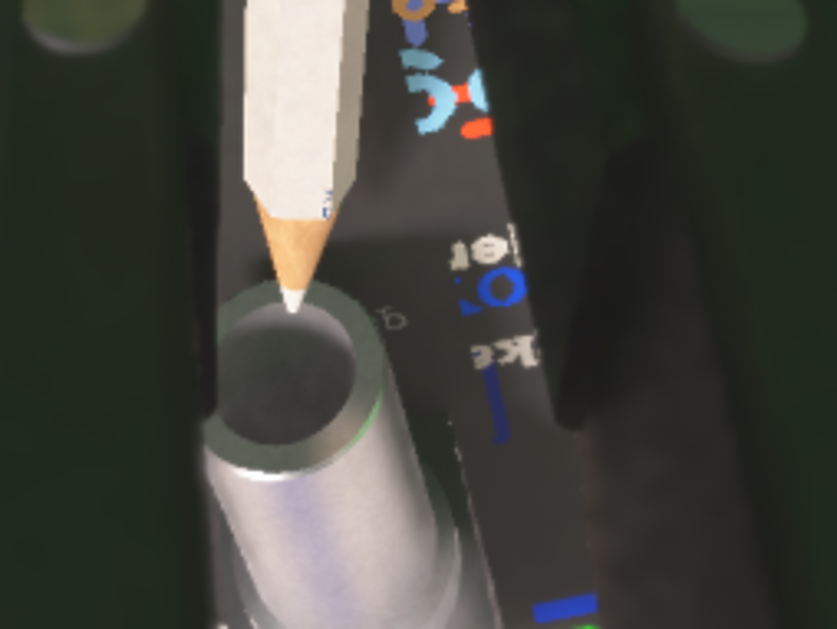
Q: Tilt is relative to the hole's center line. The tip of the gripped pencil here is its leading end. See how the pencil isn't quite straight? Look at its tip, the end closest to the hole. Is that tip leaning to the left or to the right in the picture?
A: Left
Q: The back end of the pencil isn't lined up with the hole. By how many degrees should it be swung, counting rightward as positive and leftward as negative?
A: -14°
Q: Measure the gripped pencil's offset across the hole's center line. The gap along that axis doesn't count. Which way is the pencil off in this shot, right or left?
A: It's off to the right.
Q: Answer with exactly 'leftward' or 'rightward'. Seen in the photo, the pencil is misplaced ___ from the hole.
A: rightward
